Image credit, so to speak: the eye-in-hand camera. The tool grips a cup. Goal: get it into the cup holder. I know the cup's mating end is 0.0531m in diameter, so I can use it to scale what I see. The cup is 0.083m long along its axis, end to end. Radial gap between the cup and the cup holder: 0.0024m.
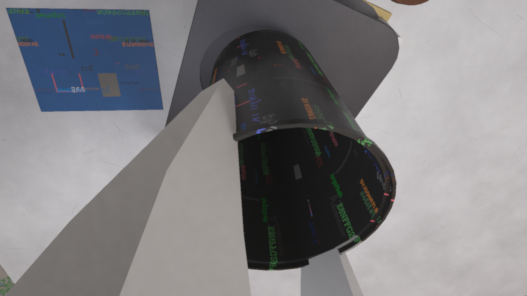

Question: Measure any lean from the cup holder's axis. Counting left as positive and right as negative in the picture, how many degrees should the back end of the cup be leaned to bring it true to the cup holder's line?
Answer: 4.2°
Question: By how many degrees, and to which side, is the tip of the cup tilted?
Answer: 4.2° to the left
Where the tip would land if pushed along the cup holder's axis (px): [264, 74]
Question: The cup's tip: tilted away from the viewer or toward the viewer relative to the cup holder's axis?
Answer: Away
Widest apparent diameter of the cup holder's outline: 109 px
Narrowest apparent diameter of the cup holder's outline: 98 px
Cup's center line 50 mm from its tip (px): [276, 144]
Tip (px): [264, 82]
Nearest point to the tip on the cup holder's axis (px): [254, 88]
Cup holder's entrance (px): [254, 79]
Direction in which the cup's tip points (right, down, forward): [-0.09, -0.62, 0.78]
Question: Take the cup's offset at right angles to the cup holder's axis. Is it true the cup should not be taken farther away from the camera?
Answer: No
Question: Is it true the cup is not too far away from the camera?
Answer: Yes
